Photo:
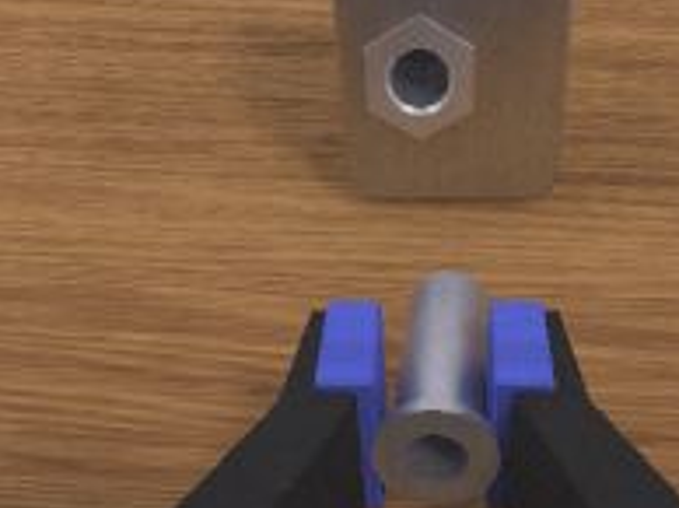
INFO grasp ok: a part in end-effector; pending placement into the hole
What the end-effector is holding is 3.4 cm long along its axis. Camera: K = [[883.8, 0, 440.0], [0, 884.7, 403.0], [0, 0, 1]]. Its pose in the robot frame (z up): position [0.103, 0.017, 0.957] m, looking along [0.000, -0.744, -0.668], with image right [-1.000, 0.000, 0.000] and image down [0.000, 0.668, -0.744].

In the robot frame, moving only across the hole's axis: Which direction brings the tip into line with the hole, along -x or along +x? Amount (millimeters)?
+x, 5.7 mm
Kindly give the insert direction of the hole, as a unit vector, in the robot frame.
[0.00, -1.00, 0.00]
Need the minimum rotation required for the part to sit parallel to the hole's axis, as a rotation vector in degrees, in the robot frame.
[-1, 0, 3]
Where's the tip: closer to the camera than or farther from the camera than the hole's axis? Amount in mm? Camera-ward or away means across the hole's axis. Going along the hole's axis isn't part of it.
farther, 5.8 mm
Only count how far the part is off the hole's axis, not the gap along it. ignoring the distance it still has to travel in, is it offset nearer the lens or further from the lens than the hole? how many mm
further from the lens, 5.8 mm
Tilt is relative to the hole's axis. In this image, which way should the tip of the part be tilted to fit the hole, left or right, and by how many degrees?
Left, 3 degrees
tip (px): x=449, y=304
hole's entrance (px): x=419, y=81
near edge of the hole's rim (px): x=419, y=51
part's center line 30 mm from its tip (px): x=437, y=438
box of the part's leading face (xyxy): [410, 271, 488, 336]
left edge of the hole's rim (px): x=389, y=80
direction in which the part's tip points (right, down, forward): [0.06, -0.65, 0.76]
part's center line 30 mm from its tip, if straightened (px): x=451, y=441
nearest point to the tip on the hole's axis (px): x=411, y=271
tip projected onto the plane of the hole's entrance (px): x=447, y=108
